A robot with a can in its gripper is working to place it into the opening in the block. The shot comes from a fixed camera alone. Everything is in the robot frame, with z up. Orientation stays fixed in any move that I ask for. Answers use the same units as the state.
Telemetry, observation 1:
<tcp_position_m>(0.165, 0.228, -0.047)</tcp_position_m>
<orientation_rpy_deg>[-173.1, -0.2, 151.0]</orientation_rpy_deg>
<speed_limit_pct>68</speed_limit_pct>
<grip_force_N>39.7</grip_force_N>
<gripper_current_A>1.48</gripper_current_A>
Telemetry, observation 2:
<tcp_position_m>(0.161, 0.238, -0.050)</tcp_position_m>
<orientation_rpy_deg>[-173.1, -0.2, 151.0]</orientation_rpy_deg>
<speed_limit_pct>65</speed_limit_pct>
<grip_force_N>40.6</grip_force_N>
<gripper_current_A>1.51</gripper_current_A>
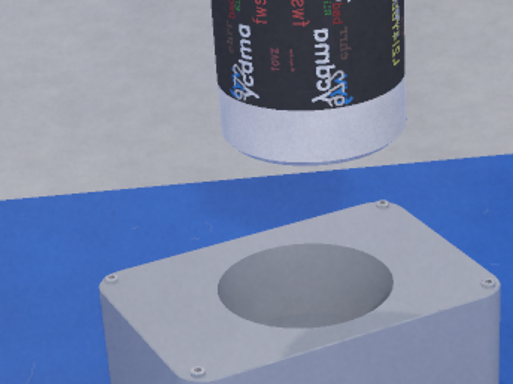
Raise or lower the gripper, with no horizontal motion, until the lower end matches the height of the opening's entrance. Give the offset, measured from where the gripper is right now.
(0.000, 0.000, -0.057)
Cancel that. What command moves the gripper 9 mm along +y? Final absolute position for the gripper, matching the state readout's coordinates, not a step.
(0.161, 0.247, -0.050)
